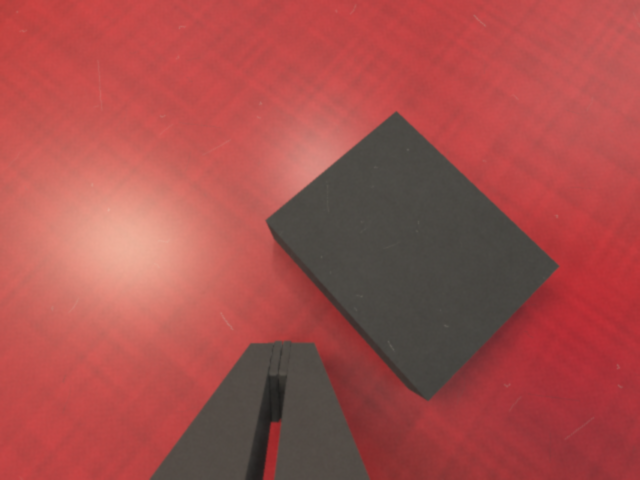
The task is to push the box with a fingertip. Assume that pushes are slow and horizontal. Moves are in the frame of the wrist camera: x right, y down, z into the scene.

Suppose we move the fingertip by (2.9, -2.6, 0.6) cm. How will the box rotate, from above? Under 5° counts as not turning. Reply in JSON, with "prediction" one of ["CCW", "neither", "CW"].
{"prediction": "neither"}
